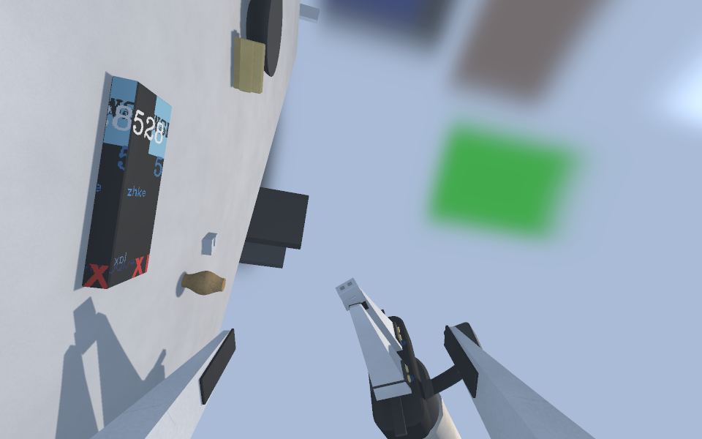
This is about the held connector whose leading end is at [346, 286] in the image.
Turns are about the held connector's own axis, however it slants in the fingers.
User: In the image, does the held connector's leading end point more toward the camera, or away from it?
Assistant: Toward
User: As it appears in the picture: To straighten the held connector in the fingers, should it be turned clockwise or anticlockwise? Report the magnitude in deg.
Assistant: 18 deg clockwise
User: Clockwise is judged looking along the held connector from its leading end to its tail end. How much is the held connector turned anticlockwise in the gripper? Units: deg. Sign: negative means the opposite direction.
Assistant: +18
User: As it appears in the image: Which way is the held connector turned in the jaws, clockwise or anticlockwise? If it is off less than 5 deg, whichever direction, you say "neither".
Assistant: Anticlockwise
